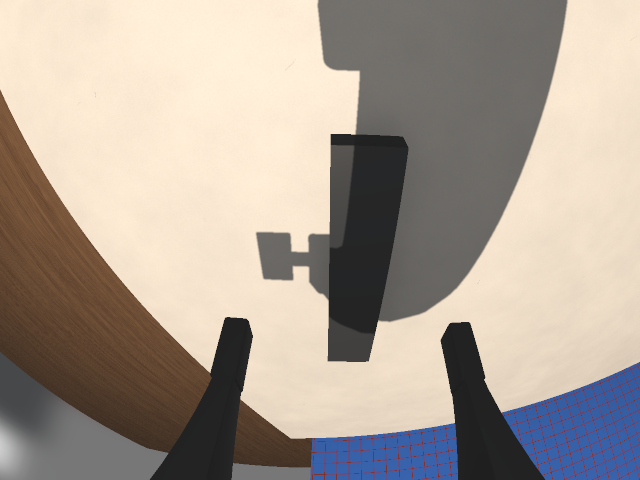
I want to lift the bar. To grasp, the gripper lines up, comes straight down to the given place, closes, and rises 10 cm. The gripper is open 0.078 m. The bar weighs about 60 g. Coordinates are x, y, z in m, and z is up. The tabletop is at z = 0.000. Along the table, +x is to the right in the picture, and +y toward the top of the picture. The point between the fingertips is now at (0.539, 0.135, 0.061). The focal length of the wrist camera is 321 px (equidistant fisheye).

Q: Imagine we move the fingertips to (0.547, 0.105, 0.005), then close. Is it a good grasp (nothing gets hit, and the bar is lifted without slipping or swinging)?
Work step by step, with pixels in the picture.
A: Open fingertips: (289, 279) and (422, 282)
Their height above the table: 0.005 m
Way in: clear.
The fingers overlap it by 0.007 m from their tips.
Width at the pads: 0.030 m
Once gripped, the pads press on it head-on.
Weight: about 60 g
Center of mass: (356, 281), 0.001 m horizontally from the middle of where it's gripped
The pads can hold that.
Answer: Yes.
